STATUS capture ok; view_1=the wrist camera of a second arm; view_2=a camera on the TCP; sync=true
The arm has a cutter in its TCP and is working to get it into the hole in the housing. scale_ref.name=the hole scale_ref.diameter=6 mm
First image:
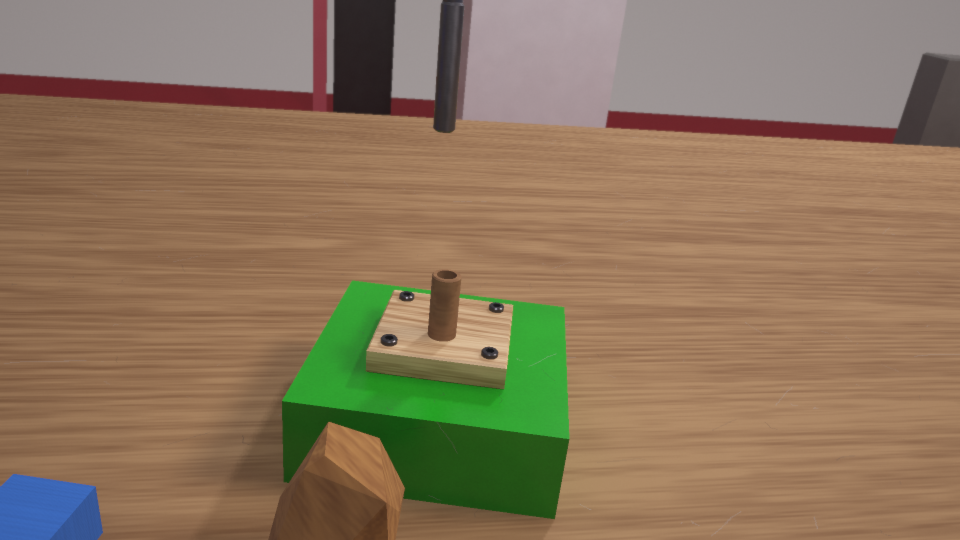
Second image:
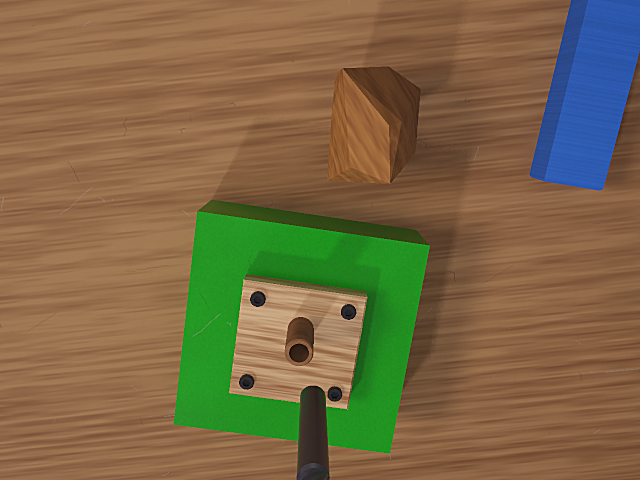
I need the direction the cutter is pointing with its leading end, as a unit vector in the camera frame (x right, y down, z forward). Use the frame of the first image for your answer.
[-0.09, 0.90, 0.42]
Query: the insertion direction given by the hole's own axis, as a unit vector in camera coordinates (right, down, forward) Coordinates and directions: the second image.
[-0.01, -0.20, 0.98]
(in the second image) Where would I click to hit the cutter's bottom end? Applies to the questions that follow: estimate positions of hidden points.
[312, 396]
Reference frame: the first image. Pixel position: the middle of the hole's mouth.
[446, 274]
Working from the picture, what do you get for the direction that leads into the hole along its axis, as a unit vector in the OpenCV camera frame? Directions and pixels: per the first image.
[-0.10, 0.90, 0.42]
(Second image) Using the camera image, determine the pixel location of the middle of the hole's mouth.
[299, 353]
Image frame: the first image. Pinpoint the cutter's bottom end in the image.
[444, 130]
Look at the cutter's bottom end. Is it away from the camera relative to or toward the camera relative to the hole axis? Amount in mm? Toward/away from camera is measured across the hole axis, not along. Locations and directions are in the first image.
8.5 mm toward
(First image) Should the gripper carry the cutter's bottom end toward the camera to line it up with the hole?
No
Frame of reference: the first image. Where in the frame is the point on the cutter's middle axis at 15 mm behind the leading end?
[448, 71]
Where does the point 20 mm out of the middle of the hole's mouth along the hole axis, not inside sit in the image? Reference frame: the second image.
[296, 382]
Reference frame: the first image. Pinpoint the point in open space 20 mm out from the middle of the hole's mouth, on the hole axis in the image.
[452, 210]
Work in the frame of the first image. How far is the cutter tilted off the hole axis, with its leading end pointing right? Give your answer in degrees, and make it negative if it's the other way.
0
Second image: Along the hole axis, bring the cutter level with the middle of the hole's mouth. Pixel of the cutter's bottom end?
[313, 326]
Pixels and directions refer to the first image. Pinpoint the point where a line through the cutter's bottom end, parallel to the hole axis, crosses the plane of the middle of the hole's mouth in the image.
[432, 286]
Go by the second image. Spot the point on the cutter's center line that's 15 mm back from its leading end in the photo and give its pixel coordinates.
[313, 430]
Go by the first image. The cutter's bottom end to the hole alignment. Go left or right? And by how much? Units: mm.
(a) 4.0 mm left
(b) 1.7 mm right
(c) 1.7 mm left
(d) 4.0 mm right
d
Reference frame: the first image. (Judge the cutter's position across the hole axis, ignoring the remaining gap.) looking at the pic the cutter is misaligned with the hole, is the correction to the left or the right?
to the right
